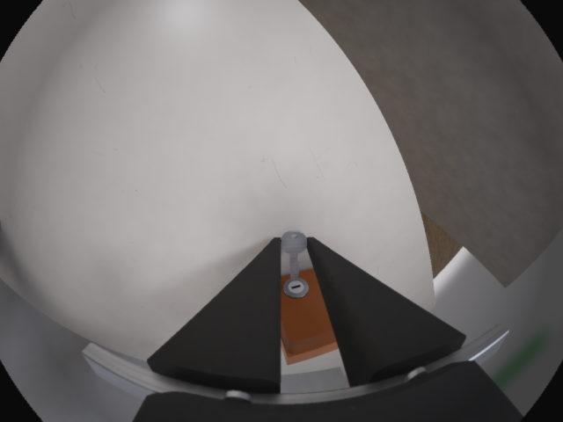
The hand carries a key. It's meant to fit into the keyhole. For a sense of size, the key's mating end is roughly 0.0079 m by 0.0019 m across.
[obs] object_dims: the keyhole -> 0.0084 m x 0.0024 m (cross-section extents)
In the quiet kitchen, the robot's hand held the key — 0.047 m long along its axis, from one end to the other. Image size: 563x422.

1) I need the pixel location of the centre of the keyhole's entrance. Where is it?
[296, 286]
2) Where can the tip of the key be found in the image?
[295, 280]
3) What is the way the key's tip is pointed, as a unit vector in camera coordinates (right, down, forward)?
[0.06, 0.93, 0.36]
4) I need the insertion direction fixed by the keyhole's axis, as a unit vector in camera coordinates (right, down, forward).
[0.02, 0.84, 0.54]
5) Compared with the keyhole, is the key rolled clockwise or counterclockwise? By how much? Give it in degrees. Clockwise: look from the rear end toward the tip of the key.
Unclear from this view: somewhere between 38° clockwise and 5° clockwise. A closer look or another angle would help.
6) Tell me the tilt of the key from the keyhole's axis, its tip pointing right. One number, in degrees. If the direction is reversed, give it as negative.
4
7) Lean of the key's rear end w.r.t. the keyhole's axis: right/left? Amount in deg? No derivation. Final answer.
4° left
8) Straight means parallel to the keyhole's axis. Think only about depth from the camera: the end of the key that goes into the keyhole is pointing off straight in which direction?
Toward the camera
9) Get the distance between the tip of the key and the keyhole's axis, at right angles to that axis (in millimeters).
1.1
